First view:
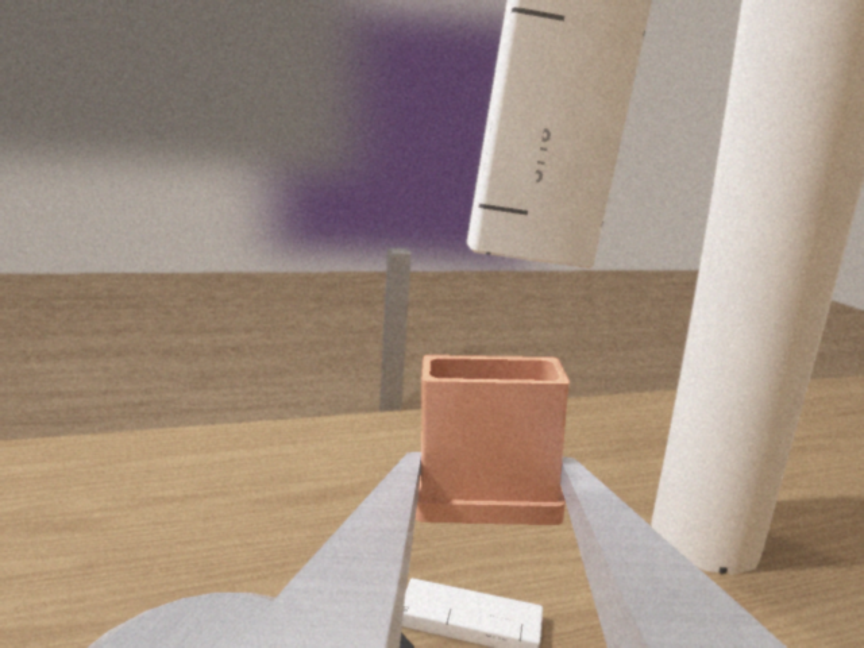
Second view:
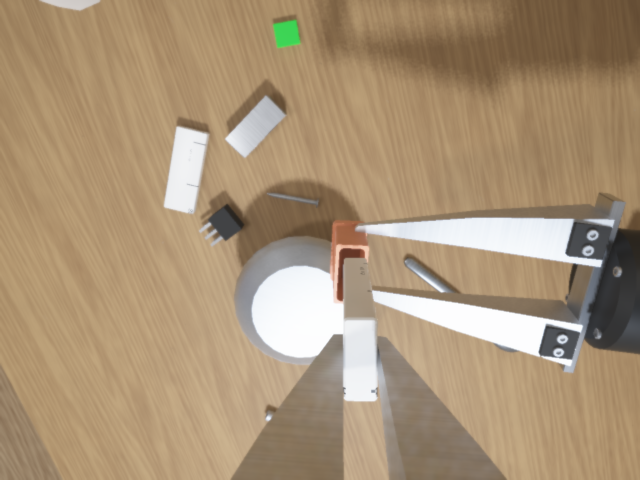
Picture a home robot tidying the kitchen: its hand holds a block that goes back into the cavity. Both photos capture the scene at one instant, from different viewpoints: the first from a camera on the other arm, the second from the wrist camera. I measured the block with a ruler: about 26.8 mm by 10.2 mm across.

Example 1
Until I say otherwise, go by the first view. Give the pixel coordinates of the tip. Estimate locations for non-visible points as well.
(528, 257)
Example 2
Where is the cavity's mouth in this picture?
(493, 368)
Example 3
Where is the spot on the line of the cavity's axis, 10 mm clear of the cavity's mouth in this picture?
(495, 328)
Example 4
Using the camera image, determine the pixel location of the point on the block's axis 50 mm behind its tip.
(576, 10)
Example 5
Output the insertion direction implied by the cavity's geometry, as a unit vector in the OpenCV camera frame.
[-0.01, 0.95, 0.30]
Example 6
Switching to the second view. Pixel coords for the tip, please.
(355, 286)
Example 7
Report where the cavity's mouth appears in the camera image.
(350, 275)
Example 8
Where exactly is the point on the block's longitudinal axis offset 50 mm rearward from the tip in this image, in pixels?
(358, 330)
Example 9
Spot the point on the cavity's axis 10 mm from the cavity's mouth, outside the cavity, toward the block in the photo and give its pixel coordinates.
(351, 284)
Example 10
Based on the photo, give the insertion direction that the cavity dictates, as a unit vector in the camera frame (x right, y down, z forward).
[0.02, -0.34, 0.94]
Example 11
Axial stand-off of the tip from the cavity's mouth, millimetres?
27 mm
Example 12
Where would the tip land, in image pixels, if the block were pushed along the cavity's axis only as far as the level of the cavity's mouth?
(352, 263)
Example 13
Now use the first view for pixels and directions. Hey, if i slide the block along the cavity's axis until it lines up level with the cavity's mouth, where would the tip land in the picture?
(521, 370)
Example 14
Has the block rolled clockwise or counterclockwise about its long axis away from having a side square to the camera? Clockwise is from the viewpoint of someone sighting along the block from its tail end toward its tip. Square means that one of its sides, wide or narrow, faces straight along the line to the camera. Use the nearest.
Counterclockwise
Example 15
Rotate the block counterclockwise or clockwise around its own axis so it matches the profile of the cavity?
Clockwise
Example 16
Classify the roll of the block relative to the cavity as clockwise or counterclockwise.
Counterclockwise
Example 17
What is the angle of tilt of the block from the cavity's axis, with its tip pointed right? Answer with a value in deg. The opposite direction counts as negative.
-7
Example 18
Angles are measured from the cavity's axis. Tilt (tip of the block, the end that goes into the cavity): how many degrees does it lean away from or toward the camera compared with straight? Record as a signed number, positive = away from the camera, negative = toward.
-3°
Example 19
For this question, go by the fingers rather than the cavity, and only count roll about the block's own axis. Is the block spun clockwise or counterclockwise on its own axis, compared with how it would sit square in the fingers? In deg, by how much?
Counterclockwise, 4°
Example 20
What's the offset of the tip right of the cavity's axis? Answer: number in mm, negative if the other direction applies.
7
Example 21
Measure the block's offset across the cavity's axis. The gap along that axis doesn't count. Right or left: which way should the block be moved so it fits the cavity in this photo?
left
